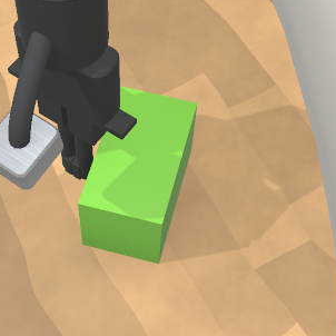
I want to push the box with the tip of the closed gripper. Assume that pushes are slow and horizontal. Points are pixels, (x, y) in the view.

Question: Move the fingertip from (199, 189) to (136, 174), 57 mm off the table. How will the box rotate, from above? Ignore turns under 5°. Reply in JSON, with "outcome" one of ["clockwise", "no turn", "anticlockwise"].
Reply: {"outcome": "clockwise"}

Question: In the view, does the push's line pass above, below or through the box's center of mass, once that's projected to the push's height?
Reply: Below it
